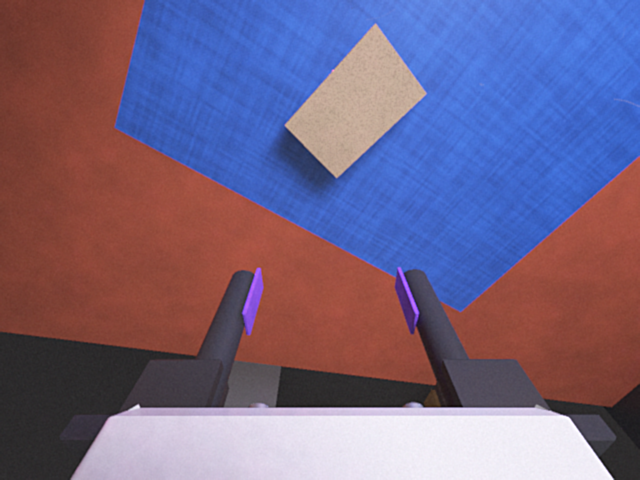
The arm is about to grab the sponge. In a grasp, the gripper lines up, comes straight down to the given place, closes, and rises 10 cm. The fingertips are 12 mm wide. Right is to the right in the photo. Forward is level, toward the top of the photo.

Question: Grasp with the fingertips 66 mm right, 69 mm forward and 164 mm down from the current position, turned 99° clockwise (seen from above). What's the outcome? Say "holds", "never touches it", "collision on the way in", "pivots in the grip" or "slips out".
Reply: collision on the way in
